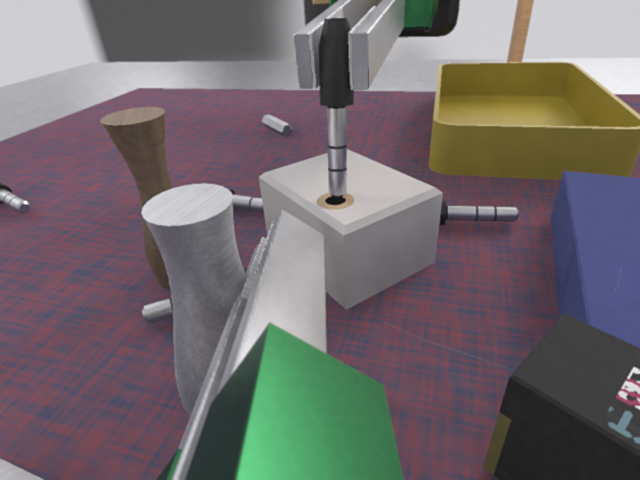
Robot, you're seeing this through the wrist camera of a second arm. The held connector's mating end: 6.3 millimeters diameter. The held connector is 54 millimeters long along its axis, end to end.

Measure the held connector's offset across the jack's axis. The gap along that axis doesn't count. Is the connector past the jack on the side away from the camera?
Yes

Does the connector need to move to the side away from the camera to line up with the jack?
No

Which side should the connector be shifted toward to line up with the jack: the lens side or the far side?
the lens side

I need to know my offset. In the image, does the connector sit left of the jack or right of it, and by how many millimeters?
Right of it, 0.8 mm

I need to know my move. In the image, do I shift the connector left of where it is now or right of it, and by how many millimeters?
Left of it, 0.8 mm

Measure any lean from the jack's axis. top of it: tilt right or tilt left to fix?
left

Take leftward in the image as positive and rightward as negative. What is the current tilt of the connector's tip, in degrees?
2°

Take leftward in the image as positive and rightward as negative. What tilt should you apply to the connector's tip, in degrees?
-2°

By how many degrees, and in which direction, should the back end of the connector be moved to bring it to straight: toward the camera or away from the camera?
8°, toward the camera

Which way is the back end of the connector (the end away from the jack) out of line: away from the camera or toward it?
Away from the camera
